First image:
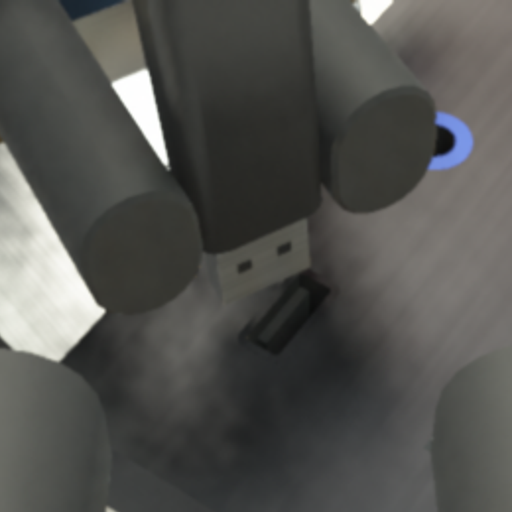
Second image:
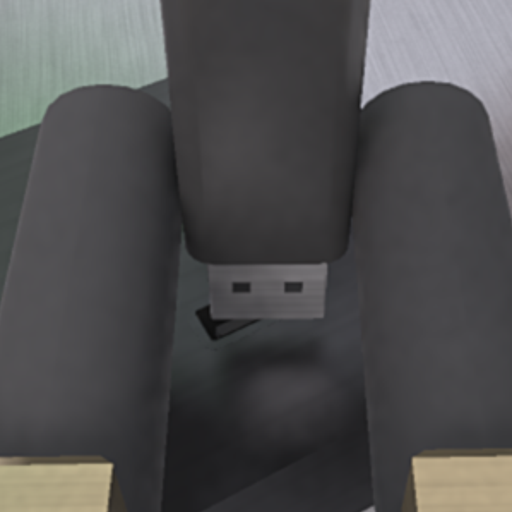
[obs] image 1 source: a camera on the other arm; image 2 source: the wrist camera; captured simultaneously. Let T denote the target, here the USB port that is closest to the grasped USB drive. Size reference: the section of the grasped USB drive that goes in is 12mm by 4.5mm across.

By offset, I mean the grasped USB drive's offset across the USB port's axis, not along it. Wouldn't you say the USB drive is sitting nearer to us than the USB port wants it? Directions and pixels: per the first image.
No
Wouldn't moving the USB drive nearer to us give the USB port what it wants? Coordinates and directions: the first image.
Yes
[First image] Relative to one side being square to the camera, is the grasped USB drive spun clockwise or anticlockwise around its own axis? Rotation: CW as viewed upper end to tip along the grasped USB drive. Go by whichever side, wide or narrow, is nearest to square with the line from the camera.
anticlockwise
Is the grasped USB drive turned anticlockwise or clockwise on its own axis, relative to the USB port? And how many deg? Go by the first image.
28.1 degrees clockwise
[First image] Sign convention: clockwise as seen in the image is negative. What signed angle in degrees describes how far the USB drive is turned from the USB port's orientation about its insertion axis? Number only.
-28.1
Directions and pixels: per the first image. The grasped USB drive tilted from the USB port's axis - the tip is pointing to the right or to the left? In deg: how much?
2.8 degrees right
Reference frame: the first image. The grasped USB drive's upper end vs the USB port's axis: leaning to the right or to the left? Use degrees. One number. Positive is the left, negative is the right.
2.8
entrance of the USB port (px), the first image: [289, 314]
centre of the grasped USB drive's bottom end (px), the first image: [260, 274]
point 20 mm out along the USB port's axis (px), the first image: [286, 207]
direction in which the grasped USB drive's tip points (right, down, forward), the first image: [0.05, 0.48, 0.87]
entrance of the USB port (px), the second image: [252, 304]
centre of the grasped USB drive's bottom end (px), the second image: [267, 302]
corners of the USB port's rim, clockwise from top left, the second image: [193, 311], [289, 268], [310, 297], [212, 343]
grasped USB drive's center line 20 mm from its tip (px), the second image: [266, 174]
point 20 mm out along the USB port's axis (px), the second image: [240, 181]
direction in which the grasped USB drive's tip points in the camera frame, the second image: [-0.02, 0.69, 0.73]
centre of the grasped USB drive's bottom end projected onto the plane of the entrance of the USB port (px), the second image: [269, 330]
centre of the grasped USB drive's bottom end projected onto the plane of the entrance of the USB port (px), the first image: [261, 299]
